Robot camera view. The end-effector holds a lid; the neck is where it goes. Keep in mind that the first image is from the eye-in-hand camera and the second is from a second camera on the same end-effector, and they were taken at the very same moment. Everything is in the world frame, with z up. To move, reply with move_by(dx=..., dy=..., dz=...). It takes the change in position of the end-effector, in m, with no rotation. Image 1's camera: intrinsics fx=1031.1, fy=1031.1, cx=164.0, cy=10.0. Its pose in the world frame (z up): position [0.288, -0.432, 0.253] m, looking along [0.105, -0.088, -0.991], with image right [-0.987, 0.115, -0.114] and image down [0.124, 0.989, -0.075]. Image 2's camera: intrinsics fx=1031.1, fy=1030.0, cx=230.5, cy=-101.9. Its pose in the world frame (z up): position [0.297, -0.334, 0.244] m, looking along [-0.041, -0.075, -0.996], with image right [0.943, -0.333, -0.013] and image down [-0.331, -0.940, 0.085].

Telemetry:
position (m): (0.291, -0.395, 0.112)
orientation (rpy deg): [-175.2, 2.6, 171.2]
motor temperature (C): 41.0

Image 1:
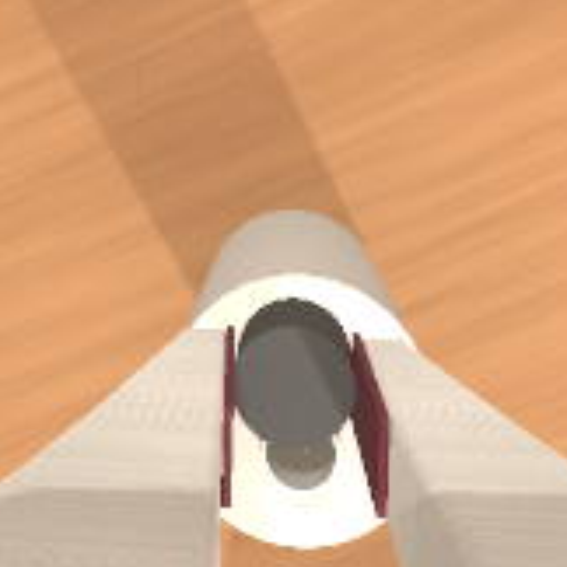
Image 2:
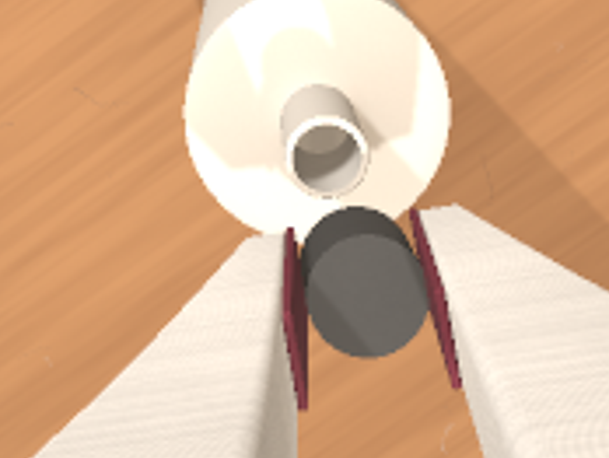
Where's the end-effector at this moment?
(0.291, -0.395, 0.112)
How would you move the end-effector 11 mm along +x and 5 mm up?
move_by(dx=0.011, dy=0.000, dz=0.005)
